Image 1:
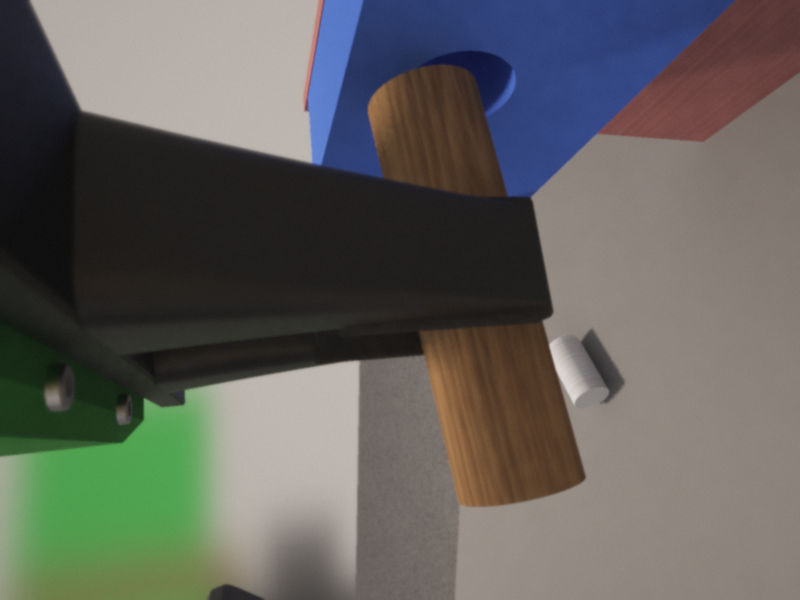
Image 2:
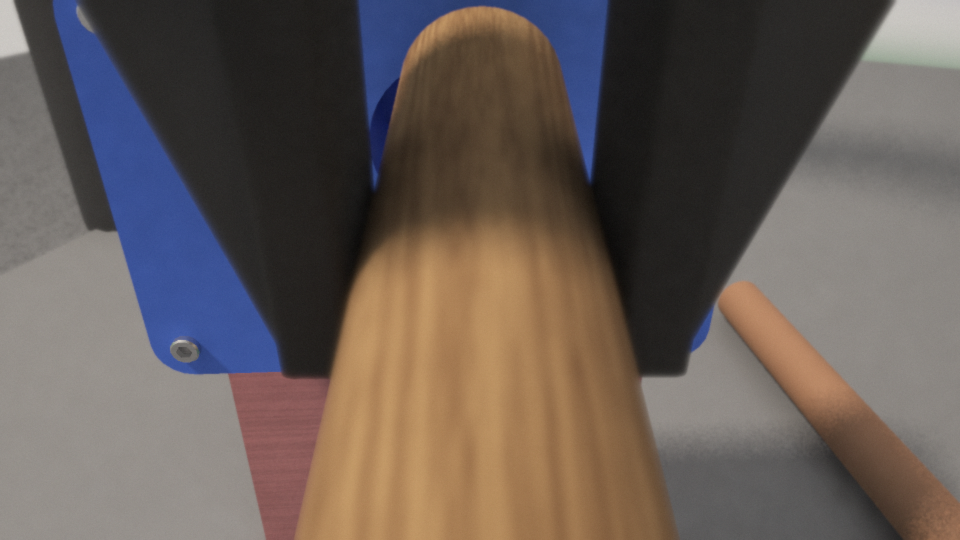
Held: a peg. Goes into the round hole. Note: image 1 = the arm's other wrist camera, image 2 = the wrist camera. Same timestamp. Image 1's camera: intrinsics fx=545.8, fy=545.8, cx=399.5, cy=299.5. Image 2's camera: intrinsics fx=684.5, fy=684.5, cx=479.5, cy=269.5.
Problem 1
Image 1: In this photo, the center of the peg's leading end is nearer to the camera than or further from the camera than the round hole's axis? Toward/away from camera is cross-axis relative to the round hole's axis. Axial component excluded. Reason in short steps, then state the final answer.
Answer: Image 1: leading end at [422, 100], round hole at [456, 92]
Image 2: leading end at [481, 89], round hole at [452, 143]
Let g be the gap along the axis, d the offset away from image 1's camera, and s the offset to the right in image 1
s ≈ -6.6 mm
In image 1 it looks 0.0 mm out along the axis: 0.81 g + 0.58 d + 0.02 s = 0.0
In image 2 it looks 4.0 mm across the axis (right is positive): -0.93 d + 0.38 s = 4.0
Solving: g = 5.2 mm, d = -7.0 mm
Answer: Nearer

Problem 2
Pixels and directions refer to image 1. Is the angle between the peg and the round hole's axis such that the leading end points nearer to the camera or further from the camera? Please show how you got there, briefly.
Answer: If it were straight, the peg would be seen about 54° from end-on
It's seen about 60° from end-on
Its tail end leans 60 - 54 = 6° further from the camera, so its leading end points nearer to the camera
Answer: Nearer
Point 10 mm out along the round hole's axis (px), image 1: [463, 137]
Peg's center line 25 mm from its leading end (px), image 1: [454, 228]
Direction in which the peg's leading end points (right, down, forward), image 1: [-0.22, -0.96, 0.19]
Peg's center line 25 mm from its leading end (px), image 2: [482, 194]
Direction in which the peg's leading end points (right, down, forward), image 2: [0.00, -0.61, 0.79]
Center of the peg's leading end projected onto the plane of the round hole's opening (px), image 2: [479, 78]
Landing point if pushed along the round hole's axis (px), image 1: [418, 76]
